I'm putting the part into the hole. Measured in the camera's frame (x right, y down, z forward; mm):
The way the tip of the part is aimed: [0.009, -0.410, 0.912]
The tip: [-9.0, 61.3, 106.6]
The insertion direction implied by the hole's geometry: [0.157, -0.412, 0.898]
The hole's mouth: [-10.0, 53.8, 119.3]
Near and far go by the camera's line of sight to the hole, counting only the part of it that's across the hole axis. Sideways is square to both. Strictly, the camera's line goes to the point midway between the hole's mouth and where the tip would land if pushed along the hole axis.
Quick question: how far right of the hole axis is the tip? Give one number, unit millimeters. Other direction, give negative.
4

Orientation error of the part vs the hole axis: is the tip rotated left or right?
left

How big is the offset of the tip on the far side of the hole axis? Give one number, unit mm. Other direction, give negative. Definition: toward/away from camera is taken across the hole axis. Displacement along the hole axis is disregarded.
1

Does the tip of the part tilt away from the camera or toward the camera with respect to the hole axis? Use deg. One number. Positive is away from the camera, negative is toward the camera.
2
